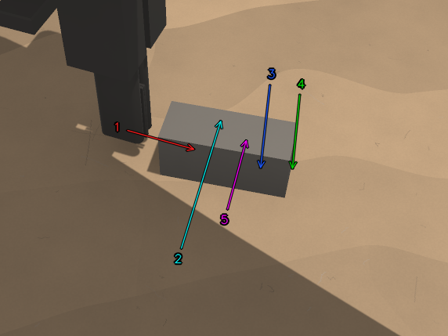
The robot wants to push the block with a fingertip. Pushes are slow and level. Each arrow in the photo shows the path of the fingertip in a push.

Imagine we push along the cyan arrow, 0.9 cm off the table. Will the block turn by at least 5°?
Yes
